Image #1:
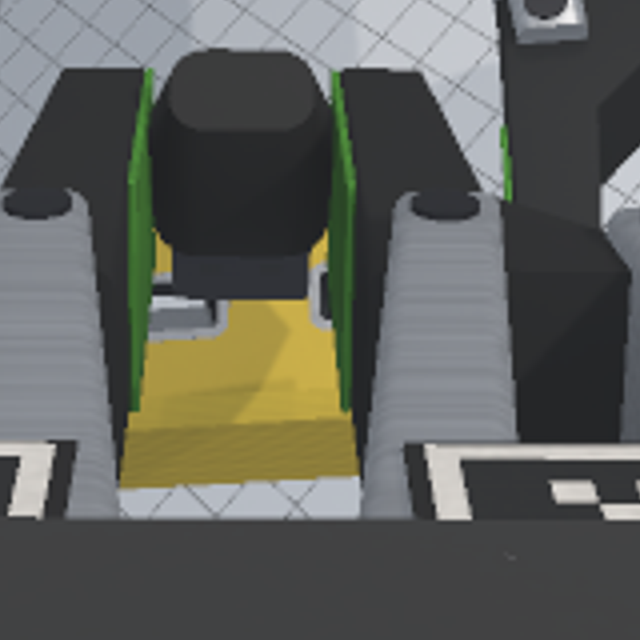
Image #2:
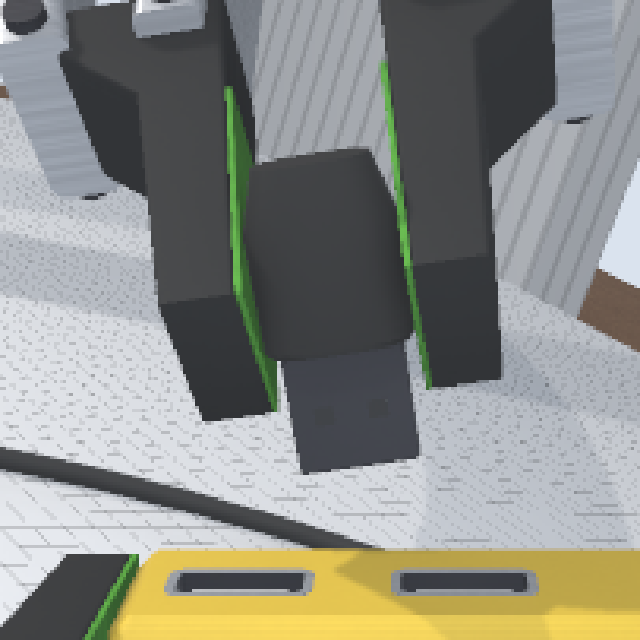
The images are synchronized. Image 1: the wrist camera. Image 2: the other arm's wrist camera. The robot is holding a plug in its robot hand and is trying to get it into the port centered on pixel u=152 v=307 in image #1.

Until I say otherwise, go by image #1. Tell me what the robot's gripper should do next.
Tilt the plug's rear end 9 degrees to the left, pivoting on its tip. Shift the plug 8.6 mm to the left and 6.9 mm further from the camera. Then slide it straight in.
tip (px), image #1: (240, 278)
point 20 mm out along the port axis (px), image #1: (110, 202)
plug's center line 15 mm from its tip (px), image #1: (241, 189)
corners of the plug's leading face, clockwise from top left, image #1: (174, 256), (307, 256), (308, 300), (173, 300)
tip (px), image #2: (361, 460)
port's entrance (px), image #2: (464, 582)
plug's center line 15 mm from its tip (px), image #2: (336, 313)
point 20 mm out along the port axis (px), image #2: (466, 387)
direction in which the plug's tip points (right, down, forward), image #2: [0.15, 0.92, 0.37]
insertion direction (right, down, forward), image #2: [0.00, 0.93, 0.36]
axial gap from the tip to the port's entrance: 11.5 mm
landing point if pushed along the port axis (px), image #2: (362, 568)
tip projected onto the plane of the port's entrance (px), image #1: (259, 336)
